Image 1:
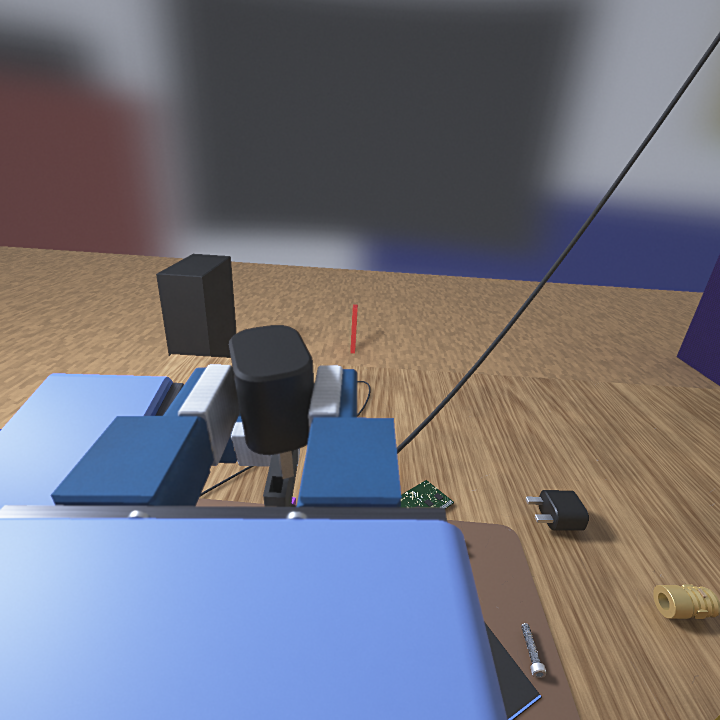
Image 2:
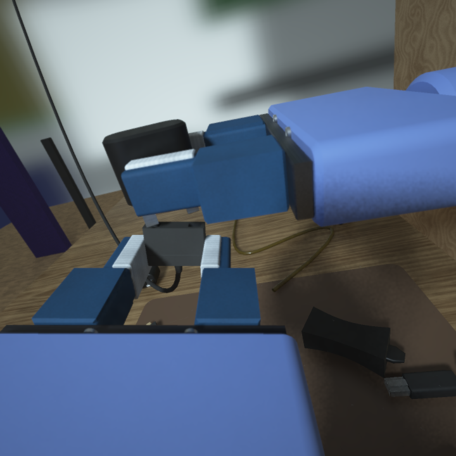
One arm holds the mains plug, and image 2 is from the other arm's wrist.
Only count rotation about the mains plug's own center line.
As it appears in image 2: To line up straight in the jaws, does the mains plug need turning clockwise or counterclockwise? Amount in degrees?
21° clockwise
